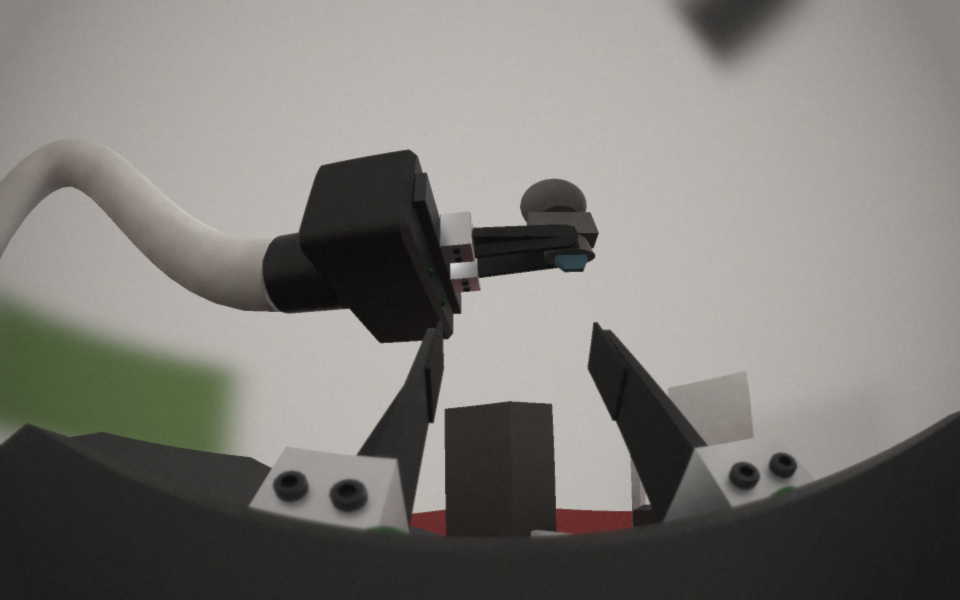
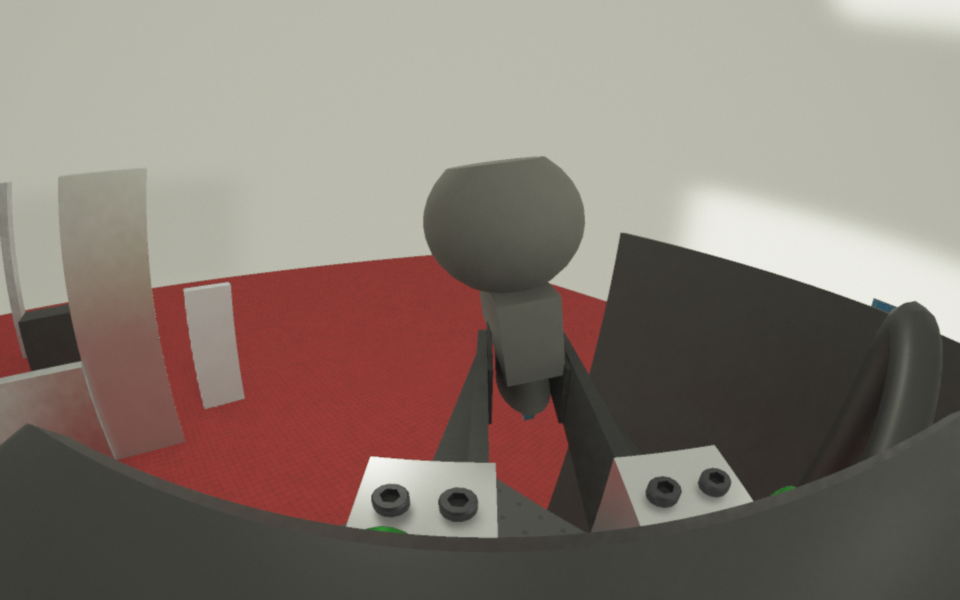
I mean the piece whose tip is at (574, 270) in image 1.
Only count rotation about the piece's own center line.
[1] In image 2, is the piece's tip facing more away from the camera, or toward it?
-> away
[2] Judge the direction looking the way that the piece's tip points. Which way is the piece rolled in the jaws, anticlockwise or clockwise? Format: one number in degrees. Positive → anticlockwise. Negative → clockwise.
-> 8
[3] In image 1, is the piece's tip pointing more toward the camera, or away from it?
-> toward
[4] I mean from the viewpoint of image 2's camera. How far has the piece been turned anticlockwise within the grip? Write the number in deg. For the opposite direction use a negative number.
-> 8
